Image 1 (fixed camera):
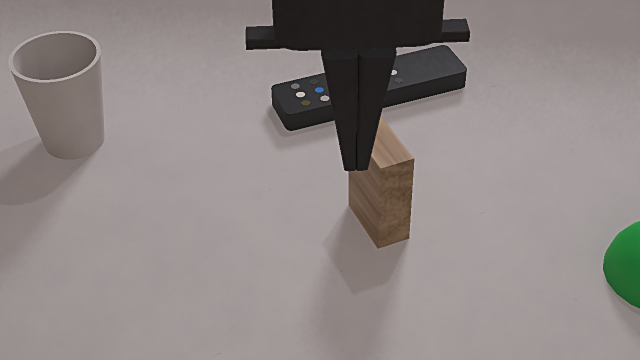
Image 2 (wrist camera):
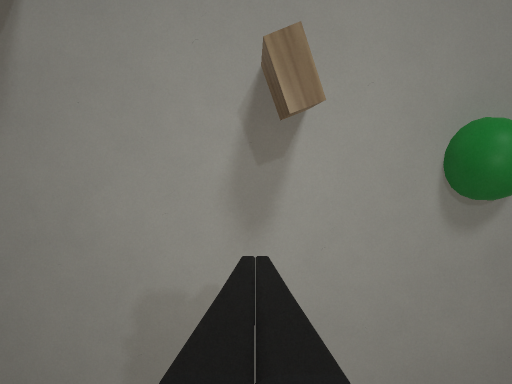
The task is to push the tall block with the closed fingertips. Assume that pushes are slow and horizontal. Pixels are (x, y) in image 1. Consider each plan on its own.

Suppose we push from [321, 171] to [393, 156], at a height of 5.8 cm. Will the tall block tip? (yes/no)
yes

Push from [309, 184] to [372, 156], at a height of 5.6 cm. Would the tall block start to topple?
Yes
